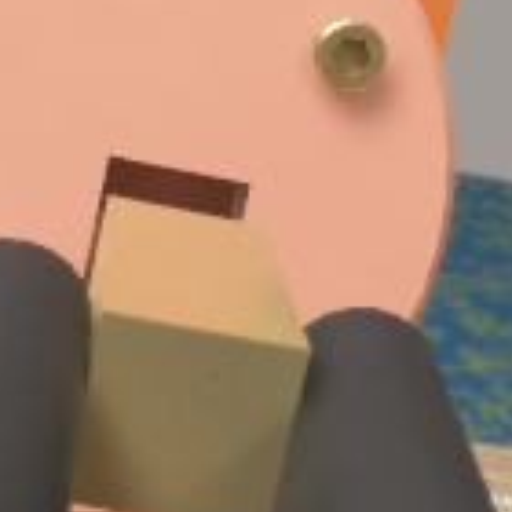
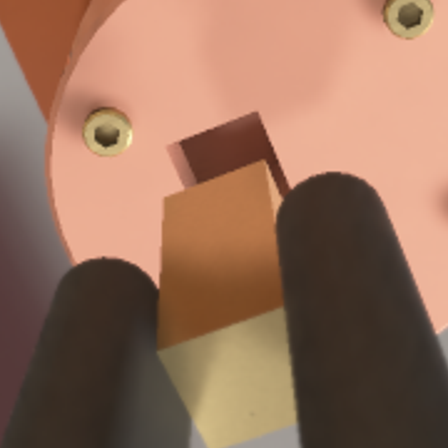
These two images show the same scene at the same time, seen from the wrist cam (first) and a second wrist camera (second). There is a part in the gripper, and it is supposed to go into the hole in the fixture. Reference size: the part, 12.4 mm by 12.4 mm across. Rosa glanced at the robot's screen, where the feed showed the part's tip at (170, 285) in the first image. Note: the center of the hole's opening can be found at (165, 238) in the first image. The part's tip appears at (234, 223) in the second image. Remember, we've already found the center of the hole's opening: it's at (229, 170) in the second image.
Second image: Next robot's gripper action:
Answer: It's lined up and straight, so slide it straight in.

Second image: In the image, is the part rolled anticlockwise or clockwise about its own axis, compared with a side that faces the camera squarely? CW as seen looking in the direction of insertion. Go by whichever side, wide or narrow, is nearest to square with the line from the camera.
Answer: anticlockwise

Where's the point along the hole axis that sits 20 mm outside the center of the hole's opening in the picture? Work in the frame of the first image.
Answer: (170, 302)

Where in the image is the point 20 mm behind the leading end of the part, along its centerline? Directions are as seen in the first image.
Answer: (178, 364)

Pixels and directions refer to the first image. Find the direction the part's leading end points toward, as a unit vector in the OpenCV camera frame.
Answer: [-0.02, -0.05, 1.00]

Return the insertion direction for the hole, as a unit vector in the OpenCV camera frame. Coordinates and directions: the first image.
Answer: [-0.02, -0.06, 1.00]

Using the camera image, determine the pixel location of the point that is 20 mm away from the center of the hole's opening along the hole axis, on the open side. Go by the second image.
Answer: (236, 240)

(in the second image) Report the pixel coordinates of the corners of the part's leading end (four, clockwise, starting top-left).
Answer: (163, 197), (264, 159), (302, 248), (204, 284)

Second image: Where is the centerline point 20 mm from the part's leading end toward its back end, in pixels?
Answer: (242, 312)

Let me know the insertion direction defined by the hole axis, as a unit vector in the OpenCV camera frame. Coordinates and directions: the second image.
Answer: [-0.04, -0.24, 0.97]

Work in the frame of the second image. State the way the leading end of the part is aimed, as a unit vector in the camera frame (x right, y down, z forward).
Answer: [-0.04, -0.24, 0.97]

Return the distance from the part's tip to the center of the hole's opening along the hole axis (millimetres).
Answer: 15.4

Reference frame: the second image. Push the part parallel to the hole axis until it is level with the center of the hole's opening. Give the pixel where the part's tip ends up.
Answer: (229, 171)

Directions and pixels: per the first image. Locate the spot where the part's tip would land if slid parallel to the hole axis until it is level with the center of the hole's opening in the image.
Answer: (165, 238)
